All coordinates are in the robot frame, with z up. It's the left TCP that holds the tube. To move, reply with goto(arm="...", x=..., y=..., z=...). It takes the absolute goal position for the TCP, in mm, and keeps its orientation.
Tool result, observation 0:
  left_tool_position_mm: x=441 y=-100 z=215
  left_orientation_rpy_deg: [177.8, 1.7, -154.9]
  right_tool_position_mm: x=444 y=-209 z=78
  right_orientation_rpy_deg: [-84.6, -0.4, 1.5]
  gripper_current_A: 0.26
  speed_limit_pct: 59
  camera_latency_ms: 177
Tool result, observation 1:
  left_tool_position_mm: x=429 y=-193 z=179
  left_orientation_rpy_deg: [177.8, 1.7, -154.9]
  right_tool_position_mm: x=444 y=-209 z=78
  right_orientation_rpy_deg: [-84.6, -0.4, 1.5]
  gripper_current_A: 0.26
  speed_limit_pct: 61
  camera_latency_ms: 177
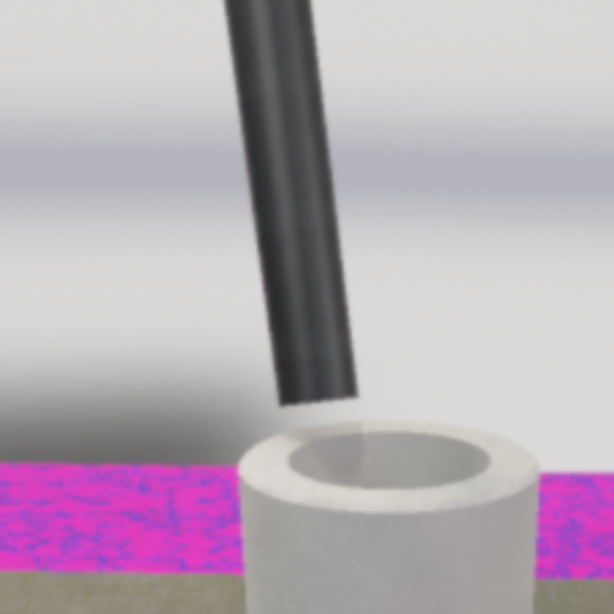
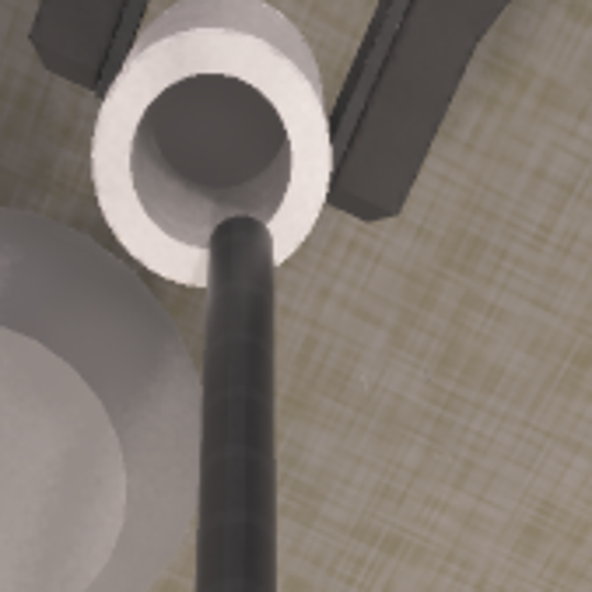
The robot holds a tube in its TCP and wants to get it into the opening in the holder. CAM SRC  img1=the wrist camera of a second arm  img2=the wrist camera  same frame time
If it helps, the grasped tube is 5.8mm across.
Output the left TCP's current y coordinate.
-193
